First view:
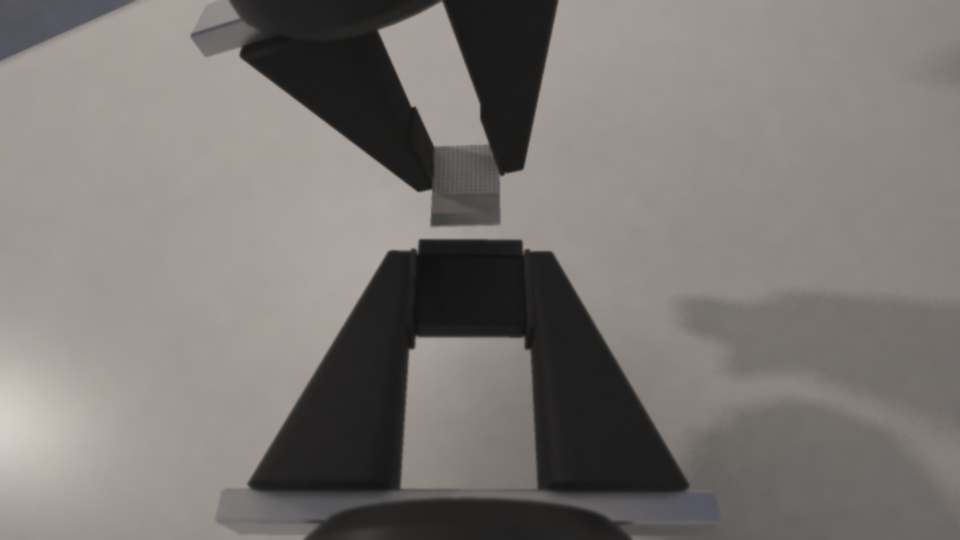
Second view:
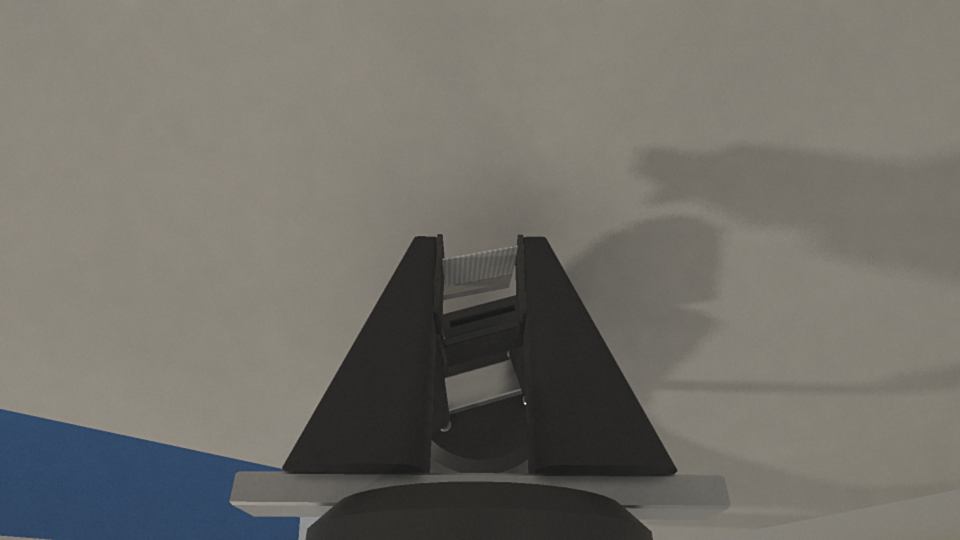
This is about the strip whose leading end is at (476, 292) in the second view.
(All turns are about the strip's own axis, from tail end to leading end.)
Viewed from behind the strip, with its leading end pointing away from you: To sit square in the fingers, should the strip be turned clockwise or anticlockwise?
Clockwise
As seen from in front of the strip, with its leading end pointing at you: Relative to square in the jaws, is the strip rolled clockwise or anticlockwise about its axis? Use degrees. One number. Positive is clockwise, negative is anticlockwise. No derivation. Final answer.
13
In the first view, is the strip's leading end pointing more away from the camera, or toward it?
Toward
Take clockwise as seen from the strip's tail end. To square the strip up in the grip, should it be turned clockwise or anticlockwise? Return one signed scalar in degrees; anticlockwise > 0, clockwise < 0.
-13
